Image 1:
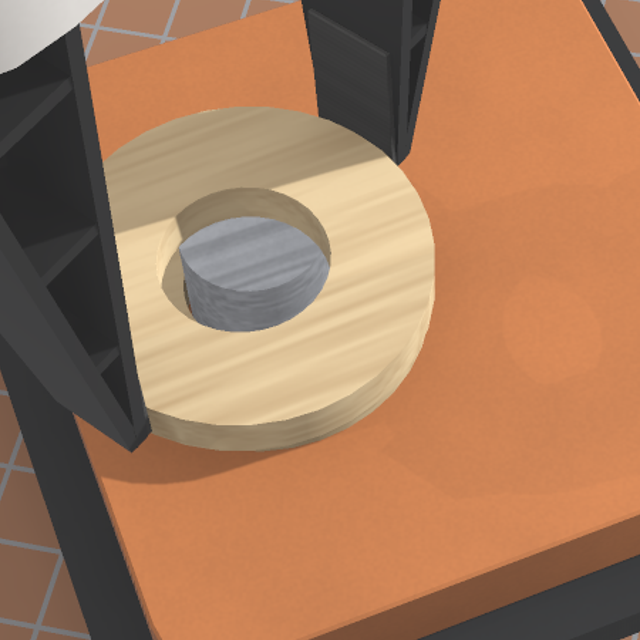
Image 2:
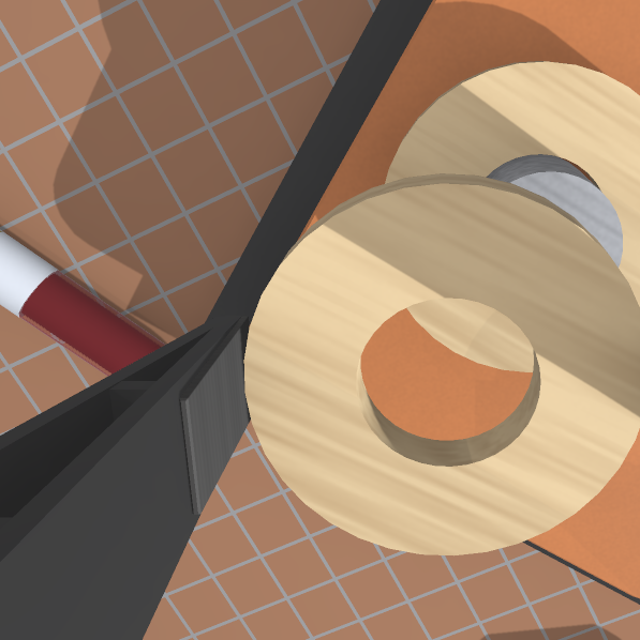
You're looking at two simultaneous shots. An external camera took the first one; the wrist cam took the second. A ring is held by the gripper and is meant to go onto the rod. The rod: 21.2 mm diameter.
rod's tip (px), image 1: (252, 227)
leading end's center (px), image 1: (246, 286)
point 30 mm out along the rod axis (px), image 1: (231, 97)
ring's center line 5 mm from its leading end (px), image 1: (244, 265)
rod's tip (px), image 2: (547, 247)
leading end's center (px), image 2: (447, 363)
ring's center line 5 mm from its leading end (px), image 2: (448, 379)
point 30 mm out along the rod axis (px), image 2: (580, 315)
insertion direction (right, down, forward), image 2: [0.00, -0.32, 0.95]
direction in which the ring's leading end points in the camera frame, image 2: [-0.02, -0.34, 0.94]
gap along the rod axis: 13.3 mm
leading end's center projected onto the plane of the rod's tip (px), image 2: (447, 329)
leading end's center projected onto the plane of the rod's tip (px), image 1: (255, 339)
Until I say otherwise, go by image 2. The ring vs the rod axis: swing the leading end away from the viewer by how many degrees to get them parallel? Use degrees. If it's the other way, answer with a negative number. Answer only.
1
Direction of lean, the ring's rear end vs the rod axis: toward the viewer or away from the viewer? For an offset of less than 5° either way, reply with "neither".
neither
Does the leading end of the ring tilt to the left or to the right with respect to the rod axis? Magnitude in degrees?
left, 1°
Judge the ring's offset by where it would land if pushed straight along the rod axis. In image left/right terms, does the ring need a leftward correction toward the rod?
No
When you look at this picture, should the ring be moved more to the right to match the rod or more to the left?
right
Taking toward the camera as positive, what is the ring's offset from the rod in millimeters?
-9.0 mm
